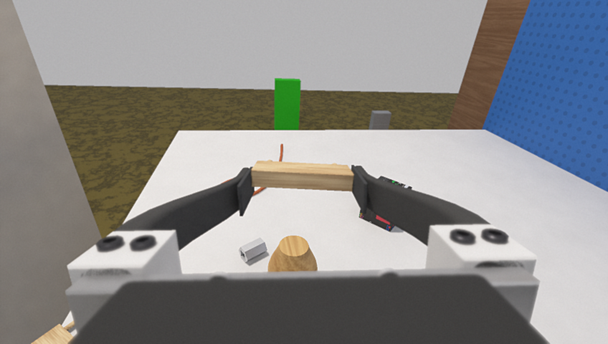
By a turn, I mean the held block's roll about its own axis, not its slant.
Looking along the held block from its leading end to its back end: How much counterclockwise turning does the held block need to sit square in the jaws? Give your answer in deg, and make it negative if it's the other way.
-4

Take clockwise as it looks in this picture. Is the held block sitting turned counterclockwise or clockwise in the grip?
clockwise
